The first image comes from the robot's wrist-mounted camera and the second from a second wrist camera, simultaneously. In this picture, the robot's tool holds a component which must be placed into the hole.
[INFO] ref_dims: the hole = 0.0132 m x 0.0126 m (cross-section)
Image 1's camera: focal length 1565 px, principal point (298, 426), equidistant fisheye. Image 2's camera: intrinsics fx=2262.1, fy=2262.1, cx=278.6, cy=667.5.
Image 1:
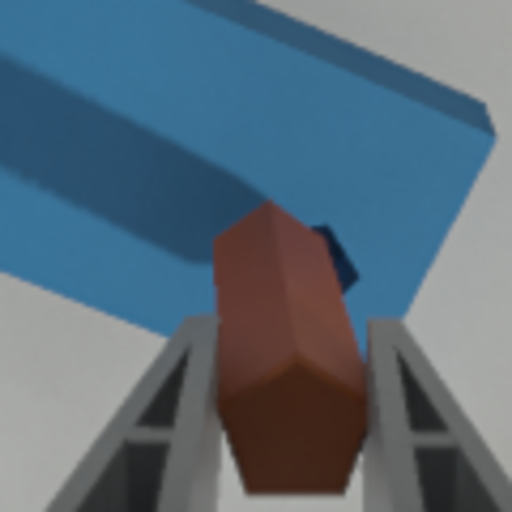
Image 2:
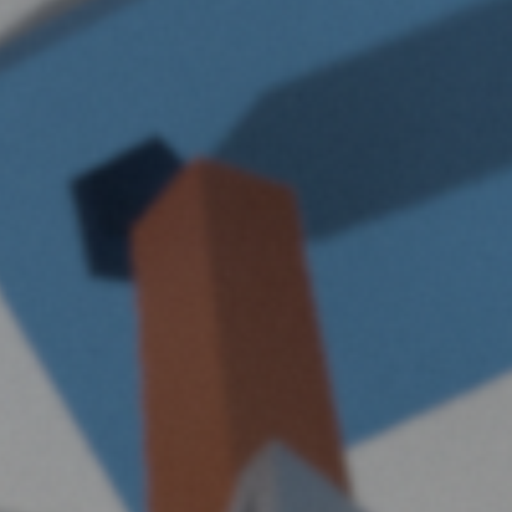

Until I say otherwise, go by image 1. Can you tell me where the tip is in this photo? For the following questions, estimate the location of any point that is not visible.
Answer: (269, 254)
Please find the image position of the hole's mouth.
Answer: (304, 271)
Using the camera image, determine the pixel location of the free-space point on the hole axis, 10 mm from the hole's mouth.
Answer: (304, 304)
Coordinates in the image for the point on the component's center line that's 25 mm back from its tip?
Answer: (277, 309)
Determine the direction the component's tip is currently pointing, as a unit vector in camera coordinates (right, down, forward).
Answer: [-0.05, -0.33, 0.94]
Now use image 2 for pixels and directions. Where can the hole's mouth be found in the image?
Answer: (146, 218)
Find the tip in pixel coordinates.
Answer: (219, 230)
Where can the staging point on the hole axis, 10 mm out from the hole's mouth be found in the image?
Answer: (138, 254)
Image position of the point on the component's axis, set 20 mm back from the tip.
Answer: (234, 348)
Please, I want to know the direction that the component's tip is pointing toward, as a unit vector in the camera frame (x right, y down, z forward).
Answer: [-0.07, -0.58, 0.81]
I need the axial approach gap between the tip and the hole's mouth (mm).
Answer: 5
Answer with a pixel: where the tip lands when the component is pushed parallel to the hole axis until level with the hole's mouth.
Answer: (221, 212)
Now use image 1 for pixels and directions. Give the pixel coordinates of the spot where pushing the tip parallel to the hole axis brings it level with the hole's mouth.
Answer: (270, 238)
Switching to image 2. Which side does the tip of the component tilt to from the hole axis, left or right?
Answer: Left
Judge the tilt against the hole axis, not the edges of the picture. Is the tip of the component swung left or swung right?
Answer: It's swung left.
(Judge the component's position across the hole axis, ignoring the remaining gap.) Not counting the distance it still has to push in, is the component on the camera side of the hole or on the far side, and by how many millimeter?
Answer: On the camera side, 2 mm.
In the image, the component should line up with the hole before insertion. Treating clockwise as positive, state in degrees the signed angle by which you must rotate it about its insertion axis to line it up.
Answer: +23°
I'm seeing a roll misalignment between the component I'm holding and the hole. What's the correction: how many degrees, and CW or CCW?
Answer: 23° CW
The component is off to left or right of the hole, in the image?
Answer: Right
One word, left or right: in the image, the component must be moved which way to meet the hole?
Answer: left
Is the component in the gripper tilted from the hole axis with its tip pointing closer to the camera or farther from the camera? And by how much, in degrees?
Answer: 7 degrees closer
